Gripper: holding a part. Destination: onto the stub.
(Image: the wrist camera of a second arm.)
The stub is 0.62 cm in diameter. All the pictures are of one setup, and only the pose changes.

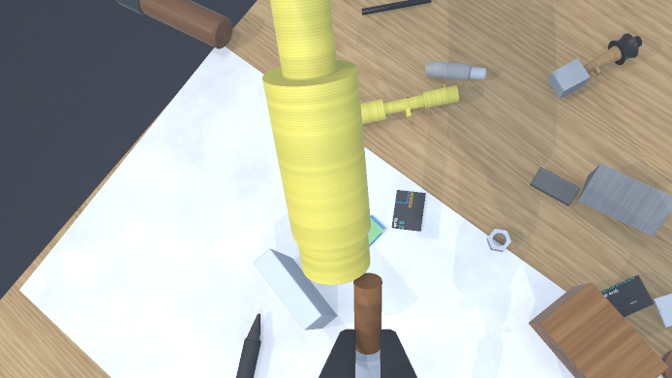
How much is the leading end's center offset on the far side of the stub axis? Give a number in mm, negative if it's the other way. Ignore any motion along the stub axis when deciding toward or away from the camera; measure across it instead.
+5
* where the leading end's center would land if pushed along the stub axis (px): (336, 269)
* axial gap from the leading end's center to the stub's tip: 1 mm

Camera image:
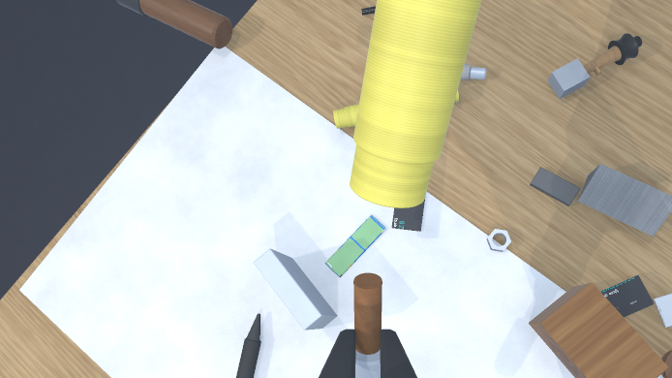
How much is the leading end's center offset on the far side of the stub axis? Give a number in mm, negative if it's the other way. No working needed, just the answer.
+2
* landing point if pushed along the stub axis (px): (385, 275)
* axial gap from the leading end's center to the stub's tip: 20 mm

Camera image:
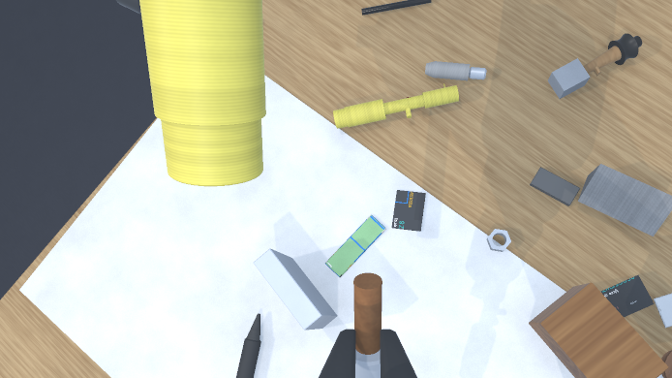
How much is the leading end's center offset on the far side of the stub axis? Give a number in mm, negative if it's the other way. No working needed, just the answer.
-7
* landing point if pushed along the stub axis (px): (240, 312)
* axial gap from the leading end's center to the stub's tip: 30 mm

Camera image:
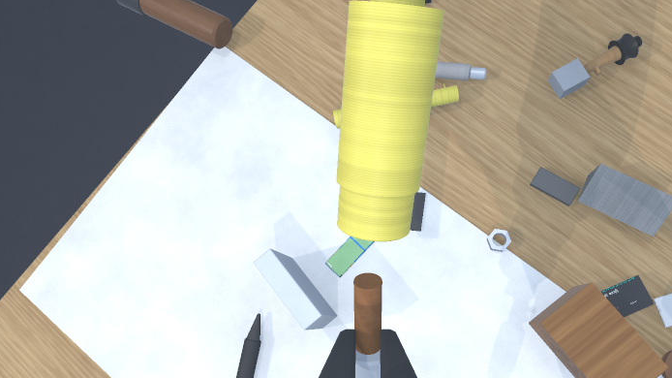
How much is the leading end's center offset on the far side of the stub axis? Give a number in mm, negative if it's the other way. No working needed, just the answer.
+3
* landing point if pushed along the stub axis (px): (373, 273)
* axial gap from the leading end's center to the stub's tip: 12 mm

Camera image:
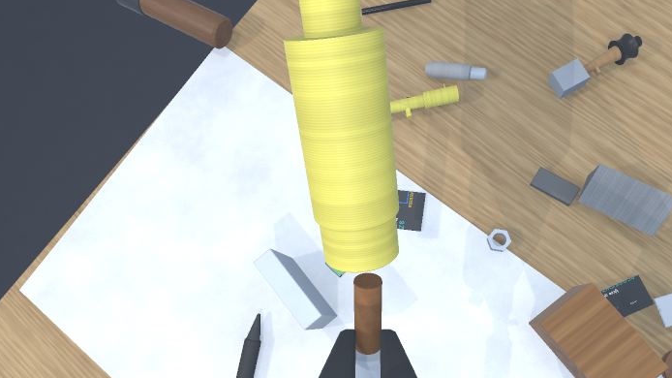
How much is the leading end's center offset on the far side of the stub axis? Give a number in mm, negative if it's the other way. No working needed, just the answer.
-2
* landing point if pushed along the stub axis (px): (362, 285)
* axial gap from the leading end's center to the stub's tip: 8 mm

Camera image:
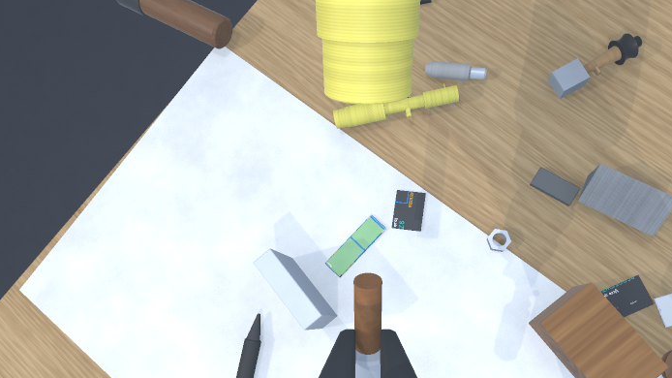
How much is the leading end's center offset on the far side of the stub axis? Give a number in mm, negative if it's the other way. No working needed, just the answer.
0
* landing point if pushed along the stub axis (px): (367, 280)
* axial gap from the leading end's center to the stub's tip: 40 mm

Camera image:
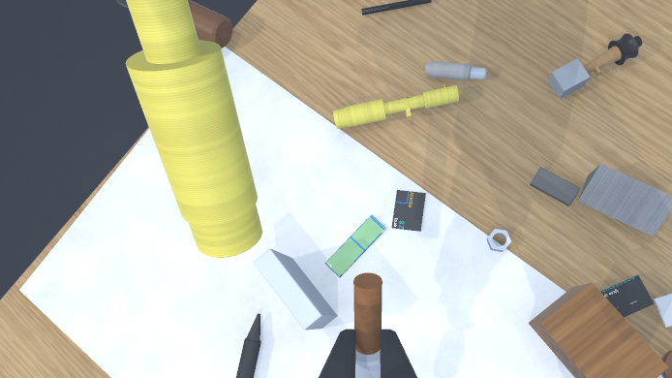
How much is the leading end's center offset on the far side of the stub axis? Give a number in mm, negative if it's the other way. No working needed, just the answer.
+18
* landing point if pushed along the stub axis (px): (232, 251)
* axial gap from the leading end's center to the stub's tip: 4 mm

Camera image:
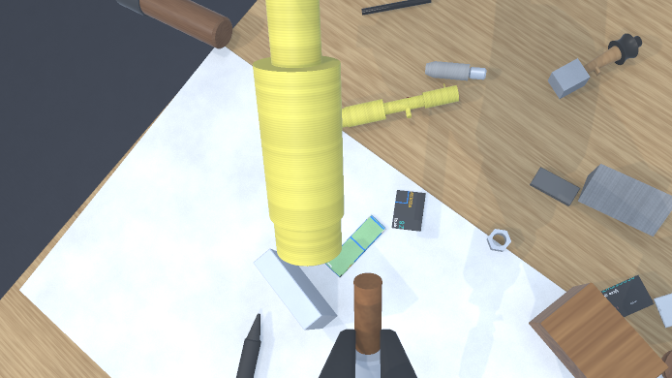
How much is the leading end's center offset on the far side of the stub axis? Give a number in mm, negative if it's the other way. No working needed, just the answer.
+13
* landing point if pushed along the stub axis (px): (309, 252)
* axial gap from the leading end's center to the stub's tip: 1 mm
